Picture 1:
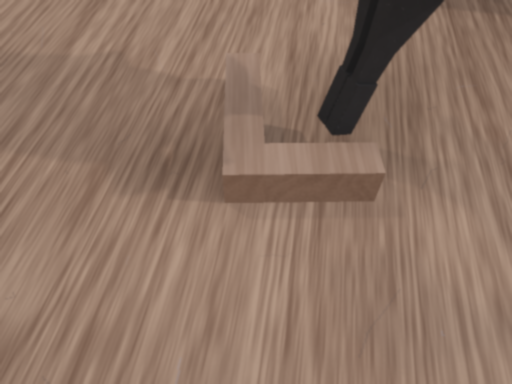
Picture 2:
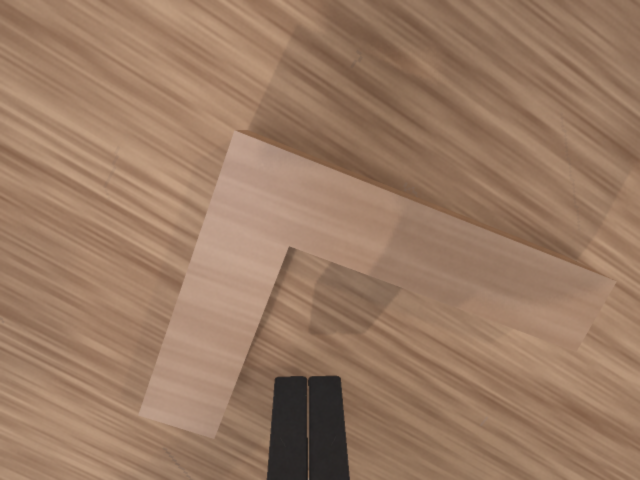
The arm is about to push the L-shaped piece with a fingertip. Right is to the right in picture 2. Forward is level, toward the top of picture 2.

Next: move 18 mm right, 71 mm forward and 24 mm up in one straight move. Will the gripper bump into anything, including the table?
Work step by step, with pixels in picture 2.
Path of the gripper's tip: [307, 392] to [411, 113]
Height above the table: 15 mm to 40 mm
Nothing is in the way.
Answer: No
